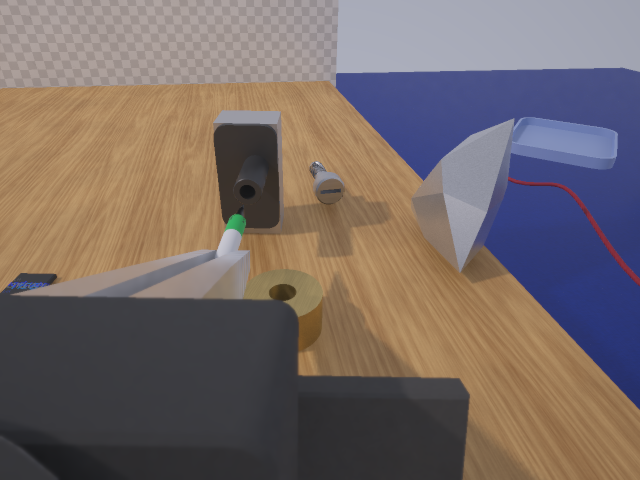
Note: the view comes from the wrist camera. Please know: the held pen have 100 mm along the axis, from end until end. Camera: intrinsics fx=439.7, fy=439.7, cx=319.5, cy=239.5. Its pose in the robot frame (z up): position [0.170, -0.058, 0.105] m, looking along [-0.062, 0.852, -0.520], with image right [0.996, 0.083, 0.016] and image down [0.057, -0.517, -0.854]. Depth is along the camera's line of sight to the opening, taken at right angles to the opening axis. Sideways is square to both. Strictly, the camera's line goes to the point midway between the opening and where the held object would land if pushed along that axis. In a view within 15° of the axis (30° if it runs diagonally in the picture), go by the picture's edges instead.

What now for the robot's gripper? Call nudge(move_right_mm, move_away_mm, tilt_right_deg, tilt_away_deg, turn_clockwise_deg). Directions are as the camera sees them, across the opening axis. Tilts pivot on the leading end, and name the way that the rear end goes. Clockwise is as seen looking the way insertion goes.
nudge(-0.2, 0.1, 0, 0, 0)
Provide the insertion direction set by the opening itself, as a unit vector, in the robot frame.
[-0.08, 1.00, 0.00]
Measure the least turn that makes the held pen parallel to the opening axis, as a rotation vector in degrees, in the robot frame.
[0, 0, 0]
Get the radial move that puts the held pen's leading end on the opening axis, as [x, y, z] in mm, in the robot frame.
[-0.2, 0.0, 0.0]
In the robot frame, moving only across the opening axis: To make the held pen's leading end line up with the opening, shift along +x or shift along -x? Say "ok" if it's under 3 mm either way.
ok
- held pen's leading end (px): (243, 205)
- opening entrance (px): (247, 192)
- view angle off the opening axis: 27 degrees
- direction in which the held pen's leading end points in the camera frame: [0.01, -0.52, 0.86]
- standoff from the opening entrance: 15.8 mm
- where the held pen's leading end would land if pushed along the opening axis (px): (247, 192)
